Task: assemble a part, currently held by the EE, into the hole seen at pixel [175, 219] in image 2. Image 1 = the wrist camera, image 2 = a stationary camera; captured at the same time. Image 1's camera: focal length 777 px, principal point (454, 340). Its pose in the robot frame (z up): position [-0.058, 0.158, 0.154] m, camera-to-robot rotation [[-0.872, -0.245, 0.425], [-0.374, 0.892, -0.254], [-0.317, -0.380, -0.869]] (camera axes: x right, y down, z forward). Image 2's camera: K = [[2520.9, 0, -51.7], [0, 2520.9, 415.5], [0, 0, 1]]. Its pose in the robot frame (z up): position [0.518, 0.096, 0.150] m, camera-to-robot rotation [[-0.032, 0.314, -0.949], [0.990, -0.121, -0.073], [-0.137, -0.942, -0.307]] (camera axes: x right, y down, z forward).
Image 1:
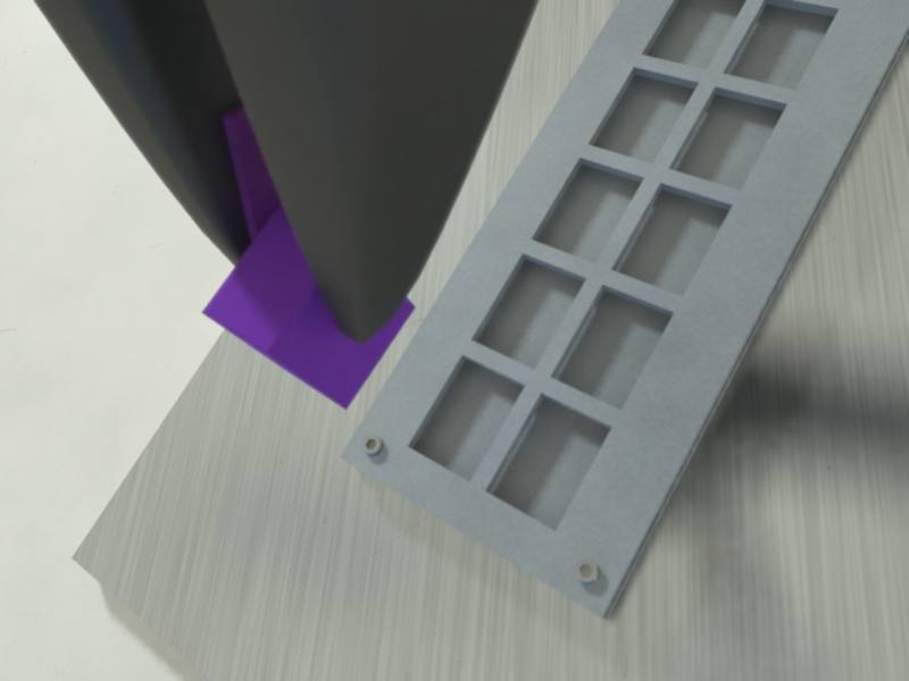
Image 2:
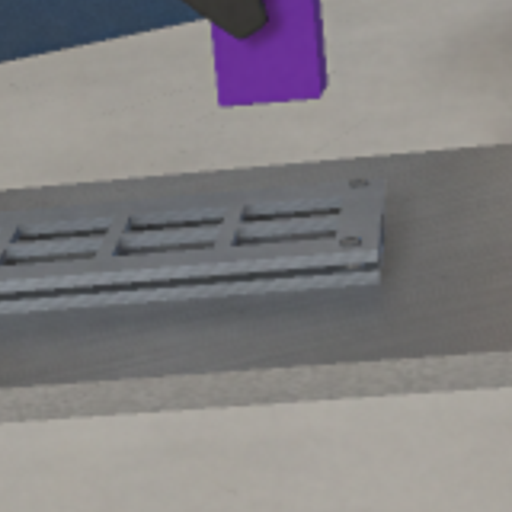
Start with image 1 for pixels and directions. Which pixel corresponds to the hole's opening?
(611, 345)
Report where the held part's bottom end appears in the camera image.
(351, 340)
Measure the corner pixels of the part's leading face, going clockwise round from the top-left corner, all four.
(355, 277), (413, 309), (346, 407), (290, 370)
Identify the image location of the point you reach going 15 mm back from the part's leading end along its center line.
(311, 304)
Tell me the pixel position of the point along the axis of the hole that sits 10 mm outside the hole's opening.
(603, 324)
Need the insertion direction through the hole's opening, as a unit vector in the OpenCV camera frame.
[0.32, 0.38, 0.87]
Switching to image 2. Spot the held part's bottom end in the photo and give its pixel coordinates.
(274, 97)
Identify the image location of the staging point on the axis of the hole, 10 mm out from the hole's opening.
(170, 175)
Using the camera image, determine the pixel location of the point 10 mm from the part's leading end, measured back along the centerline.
(269, 48)
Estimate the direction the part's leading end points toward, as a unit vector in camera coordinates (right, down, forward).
[0.13, 0.95, 0.27]
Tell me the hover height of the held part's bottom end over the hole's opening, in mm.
31
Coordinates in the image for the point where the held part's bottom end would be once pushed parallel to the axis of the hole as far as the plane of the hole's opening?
(288, 246)
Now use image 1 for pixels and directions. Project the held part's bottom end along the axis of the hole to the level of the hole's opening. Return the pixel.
(417, 398)
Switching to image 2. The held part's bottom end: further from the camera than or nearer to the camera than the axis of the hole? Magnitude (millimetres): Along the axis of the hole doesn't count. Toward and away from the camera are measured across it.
33 mm nearer
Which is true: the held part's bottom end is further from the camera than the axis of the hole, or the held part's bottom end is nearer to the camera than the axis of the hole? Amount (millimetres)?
33 mm nearer
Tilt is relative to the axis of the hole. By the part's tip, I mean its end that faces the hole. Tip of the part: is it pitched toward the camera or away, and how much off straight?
Toward, 2°
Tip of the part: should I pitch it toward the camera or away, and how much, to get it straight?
Away, 2°
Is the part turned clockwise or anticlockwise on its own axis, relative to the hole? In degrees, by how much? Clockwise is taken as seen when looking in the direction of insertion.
3° clockwise
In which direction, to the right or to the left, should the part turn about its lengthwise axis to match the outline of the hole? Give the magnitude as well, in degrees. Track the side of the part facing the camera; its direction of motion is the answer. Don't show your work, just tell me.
3° right
